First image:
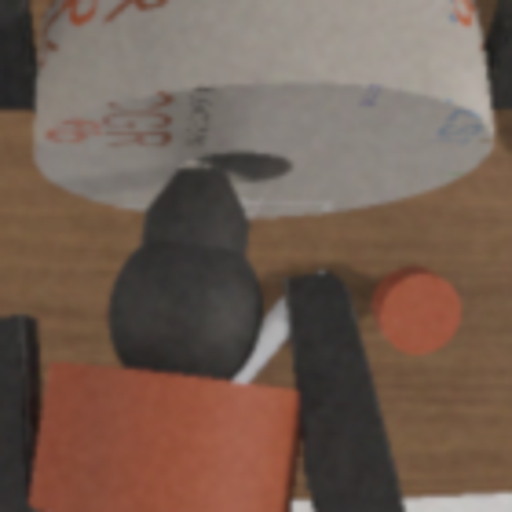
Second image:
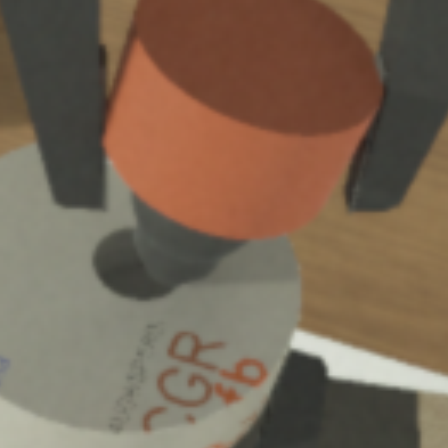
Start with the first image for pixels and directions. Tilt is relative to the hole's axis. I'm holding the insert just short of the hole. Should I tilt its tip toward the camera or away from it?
Away from the camera.
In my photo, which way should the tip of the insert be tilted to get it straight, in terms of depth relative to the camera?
Away from the camera
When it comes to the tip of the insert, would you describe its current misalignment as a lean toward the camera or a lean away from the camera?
Toward
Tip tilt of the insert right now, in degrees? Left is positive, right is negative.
-8°
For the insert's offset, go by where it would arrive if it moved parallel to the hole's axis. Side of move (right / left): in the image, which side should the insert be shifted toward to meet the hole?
Right
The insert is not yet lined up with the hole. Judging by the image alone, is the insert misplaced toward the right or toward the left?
Toward the left
